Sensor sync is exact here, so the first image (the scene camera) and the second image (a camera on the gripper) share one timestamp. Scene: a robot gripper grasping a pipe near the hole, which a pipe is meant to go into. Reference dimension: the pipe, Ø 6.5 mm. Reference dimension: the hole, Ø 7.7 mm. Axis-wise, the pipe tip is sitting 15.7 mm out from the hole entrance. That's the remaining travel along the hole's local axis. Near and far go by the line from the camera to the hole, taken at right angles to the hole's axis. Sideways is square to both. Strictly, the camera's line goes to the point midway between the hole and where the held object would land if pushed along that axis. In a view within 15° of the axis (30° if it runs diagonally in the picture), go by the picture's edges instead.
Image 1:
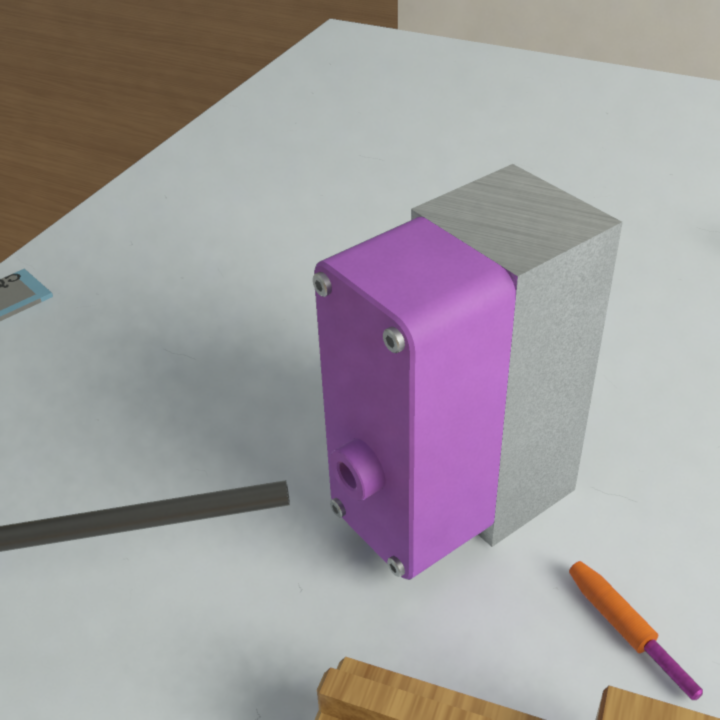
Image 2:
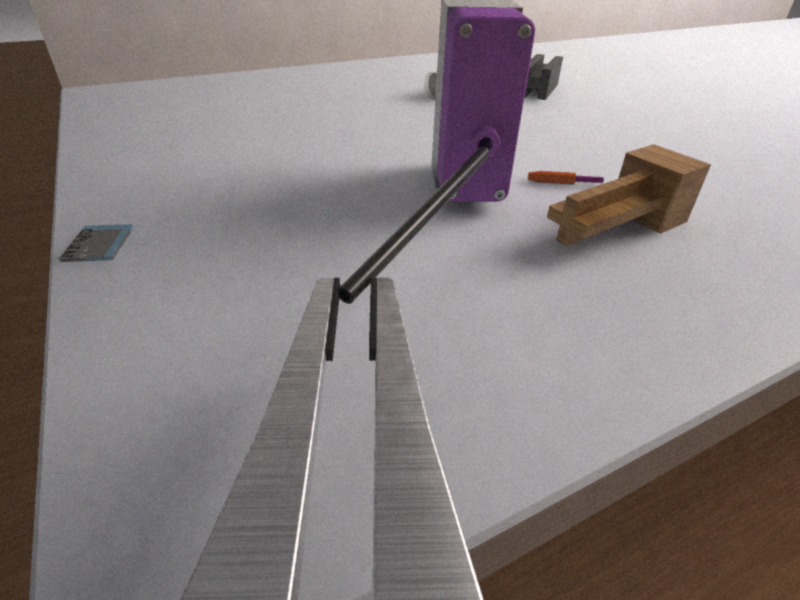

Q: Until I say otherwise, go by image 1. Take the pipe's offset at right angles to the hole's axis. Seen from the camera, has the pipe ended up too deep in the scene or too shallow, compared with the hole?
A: Too deep

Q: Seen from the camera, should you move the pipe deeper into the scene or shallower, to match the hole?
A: Shallower

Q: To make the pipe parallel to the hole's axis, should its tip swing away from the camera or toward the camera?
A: away

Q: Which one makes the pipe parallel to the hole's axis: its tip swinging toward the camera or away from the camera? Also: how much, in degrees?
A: away, 22.6°

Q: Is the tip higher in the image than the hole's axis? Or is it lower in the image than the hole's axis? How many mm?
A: higher, 4 mm

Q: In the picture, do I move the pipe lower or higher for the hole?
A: Move it lower in the picture.
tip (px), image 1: (287, 492)
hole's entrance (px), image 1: (346, 476)
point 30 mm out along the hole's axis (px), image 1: (248, 533)
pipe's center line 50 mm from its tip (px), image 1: (92, 524)
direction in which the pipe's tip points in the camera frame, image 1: [0.99, -0.15, 0.04]
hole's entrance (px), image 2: (485, 144)
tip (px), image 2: (483, 153)
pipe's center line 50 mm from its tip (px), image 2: (438, 199)
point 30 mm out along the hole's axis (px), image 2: (496, 168)
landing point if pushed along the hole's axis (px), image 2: (478, 141)
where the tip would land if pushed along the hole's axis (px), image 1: (337, 464)
